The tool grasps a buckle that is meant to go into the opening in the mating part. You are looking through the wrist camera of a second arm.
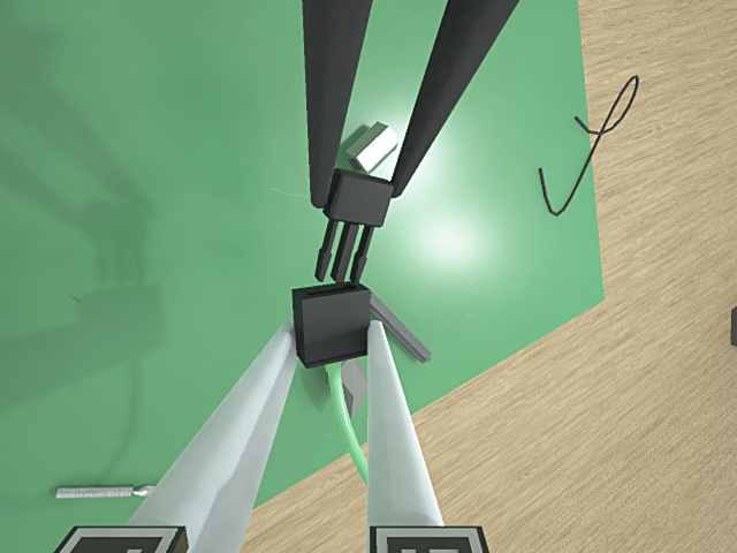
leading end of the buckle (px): [336, 280]
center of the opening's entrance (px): [330, 289]
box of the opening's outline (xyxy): [302, 283, 358, 295]
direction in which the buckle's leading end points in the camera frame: [-0.27, 0.91, 0.32]
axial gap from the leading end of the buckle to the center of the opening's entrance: 2.9 mm
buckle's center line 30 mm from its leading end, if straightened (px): [334, 196]
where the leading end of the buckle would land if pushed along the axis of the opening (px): [336, 288]
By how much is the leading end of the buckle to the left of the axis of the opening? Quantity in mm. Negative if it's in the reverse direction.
-2.2
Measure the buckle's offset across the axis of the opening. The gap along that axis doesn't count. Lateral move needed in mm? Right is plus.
-2.2 mm
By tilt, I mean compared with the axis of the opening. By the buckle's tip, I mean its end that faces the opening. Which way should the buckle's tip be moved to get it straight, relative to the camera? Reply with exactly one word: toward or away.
toward
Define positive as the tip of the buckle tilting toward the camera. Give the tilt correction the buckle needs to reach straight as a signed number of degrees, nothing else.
5
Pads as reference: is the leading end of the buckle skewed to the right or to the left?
left
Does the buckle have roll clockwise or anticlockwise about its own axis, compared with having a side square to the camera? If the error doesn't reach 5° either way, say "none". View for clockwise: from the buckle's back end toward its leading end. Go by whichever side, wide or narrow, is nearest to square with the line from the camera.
anticlockwise
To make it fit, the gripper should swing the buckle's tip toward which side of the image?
Right
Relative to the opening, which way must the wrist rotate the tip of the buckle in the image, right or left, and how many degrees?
Right, 16 degrees
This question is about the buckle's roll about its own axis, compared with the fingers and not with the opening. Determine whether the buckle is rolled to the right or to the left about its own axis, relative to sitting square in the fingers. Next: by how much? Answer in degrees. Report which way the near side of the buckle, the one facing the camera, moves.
0°
